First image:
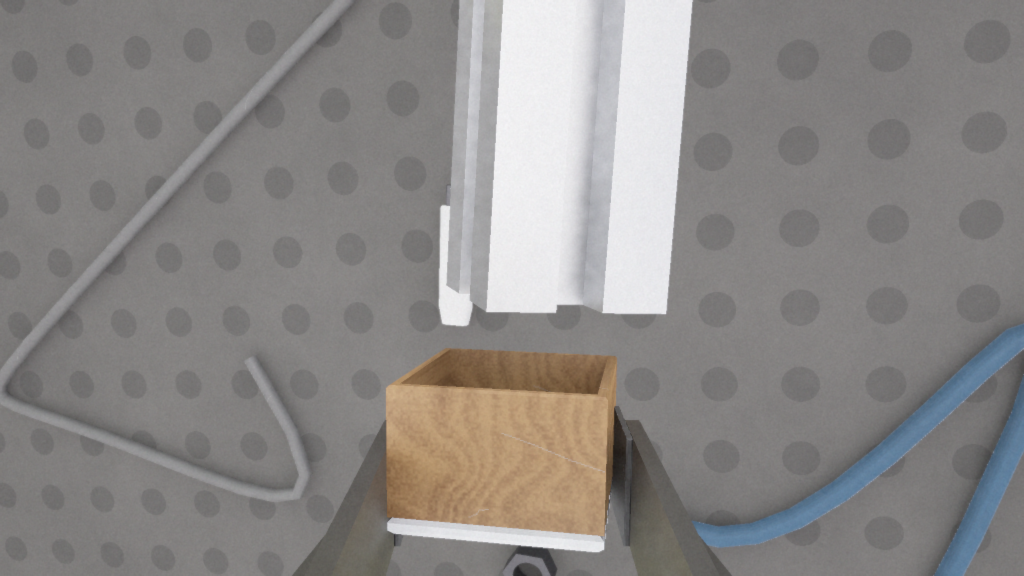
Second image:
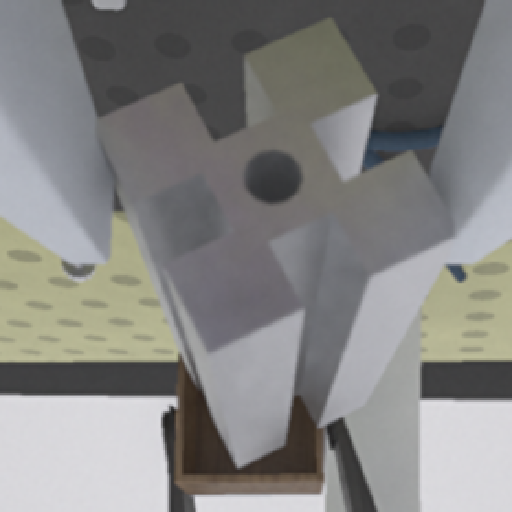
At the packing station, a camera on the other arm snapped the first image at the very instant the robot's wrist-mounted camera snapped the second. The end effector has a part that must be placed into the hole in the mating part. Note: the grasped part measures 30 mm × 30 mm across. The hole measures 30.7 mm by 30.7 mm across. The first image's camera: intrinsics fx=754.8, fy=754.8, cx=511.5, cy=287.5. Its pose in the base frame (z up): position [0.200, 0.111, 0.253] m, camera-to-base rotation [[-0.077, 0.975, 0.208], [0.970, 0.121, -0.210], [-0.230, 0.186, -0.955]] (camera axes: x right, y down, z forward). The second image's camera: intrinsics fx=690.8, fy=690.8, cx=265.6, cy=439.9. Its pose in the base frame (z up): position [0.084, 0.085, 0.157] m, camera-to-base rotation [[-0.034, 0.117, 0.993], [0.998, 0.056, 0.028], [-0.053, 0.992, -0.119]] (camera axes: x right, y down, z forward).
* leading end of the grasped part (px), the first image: [547, 298]
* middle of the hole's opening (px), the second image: [249, 409]
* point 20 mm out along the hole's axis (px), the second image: [242, 383]
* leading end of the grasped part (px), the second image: [269, 375]
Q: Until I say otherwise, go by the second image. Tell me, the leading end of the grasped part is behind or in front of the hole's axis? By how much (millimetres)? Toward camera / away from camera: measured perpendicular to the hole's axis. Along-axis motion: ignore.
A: 3.2 mm behind
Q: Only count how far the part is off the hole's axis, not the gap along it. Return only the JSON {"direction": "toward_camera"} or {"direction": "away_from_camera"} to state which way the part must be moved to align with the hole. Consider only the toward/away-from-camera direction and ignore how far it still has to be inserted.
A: {"direction": "toward_camera"}
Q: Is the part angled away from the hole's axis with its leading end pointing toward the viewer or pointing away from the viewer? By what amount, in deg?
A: 2 deg away
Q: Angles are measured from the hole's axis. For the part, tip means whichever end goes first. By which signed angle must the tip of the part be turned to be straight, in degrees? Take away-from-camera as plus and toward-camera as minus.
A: -2°
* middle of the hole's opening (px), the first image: [513, 368]
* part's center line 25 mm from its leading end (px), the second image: [270, 335]
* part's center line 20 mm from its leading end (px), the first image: [555, 183]
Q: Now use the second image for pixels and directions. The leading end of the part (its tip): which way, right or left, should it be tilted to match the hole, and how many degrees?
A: Right, 2°
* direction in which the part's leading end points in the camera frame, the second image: [0.00, 0.20, 0.98]
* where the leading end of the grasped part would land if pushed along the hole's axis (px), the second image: [271, 391]
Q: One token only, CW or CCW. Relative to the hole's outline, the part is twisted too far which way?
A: CCW
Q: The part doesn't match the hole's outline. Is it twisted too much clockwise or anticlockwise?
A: anticlockwise
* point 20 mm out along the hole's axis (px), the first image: [515, 252]
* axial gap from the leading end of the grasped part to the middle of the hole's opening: 11.9 mm
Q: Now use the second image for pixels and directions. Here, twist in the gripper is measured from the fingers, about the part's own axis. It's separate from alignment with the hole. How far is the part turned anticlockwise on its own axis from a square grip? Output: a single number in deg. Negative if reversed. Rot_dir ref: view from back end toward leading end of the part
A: +27
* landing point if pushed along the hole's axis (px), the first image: [546, 365]
